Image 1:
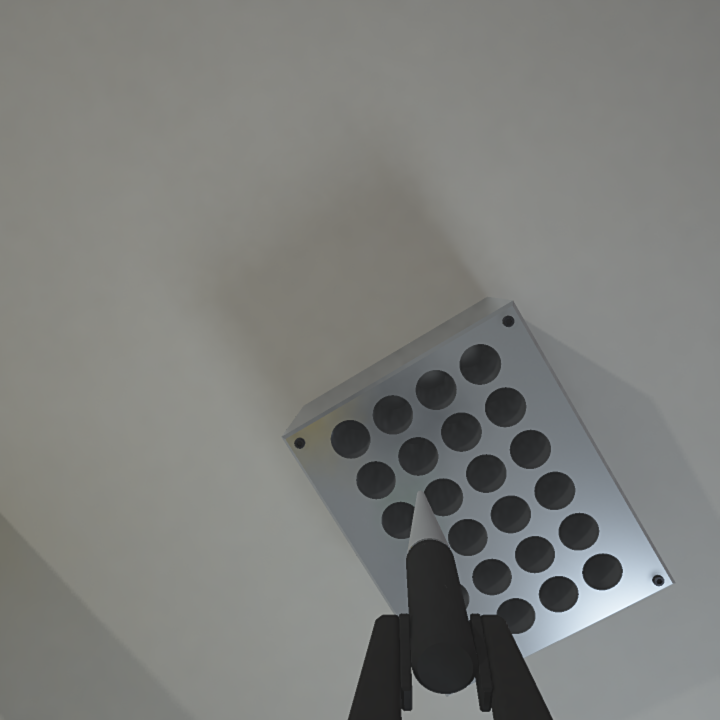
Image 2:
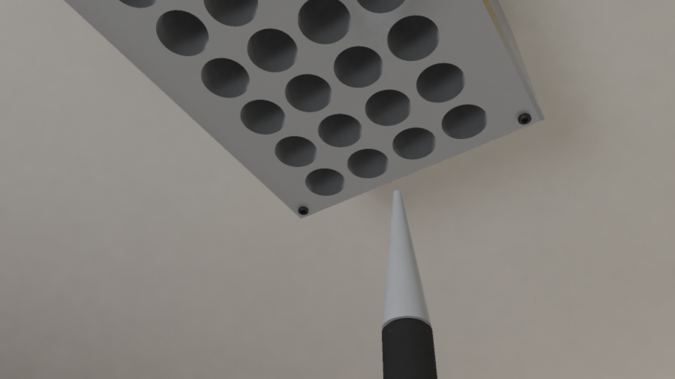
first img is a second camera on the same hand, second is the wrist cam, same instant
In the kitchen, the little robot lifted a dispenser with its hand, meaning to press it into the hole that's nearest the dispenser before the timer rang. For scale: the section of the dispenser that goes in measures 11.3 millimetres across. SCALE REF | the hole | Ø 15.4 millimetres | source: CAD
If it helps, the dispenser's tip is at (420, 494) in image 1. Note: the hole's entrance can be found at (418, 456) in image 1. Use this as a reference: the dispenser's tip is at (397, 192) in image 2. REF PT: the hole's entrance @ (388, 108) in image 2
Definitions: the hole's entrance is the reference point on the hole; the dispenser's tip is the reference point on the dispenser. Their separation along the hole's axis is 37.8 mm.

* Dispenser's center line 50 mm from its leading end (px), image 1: (432, 578)
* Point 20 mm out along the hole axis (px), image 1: (420, 474)
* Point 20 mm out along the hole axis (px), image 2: (390, 149)
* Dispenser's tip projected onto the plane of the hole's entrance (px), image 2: (391, 108)
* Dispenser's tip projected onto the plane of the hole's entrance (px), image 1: (415, 456)
